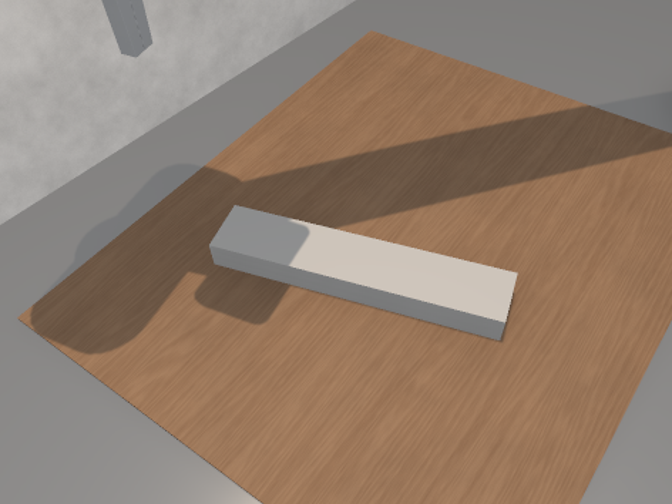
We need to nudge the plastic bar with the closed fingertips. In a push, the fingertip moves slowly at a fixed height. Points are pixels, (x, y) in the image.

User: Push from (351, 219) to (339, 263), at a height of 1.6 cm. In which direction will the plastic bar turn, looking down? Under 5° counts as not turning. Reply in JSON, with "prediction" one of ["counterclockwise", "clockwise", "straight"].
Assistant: {"prediction": "counterclockwise"}
